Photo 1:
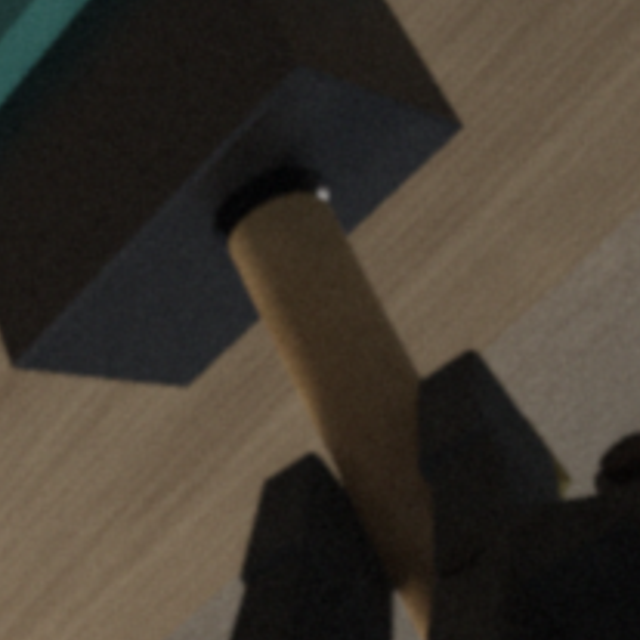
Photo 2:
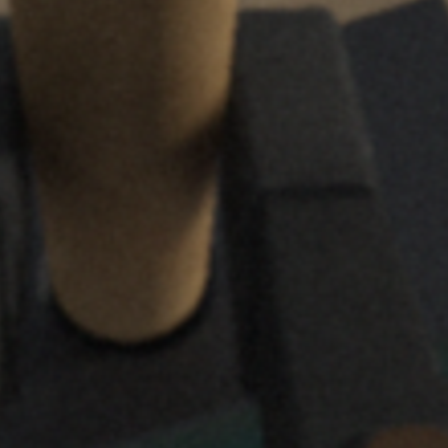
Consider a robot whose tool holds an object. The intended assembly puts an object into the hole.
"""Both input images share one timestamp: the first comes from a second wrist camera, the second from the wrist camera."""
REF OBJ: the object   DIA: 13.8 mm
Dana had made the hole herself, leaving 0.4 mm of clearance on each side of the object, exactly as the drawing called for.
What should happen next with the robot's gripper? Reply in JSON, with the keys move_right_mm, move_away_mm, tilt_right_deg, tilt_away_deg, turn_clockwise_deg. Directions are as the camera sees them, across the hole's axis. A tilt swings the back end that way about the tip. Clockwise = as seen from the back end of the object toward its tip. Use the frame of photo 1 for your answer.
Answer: {"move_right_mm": 0.1, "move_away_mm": 0.0, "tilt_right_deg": 0, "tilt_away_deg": 0, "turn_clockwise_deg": 0}
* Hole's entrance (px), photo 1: (270, 208)
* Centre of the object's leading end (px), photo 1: (280, 229)
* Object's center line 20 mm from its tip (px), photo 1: (345, 357)
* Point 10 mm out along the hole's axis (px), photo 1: (301, 270)
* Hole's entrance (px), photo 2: (127, 276)
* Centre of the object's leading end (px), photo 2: (127, 266)
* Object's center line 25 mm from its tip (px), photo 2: (126, 177)
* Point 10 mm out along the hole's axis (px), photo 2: (126, 244)
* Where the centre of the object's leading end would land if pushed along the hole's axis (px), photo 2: (128, 276)
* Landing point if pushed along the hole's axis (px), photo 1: (270, 208)
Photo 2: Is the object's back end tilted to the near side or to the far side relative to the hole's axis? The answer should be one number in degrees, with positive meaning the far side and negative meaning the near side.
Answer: 0
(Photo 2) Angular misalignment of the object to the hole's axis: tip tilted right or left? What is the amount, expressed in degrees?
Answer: 0°
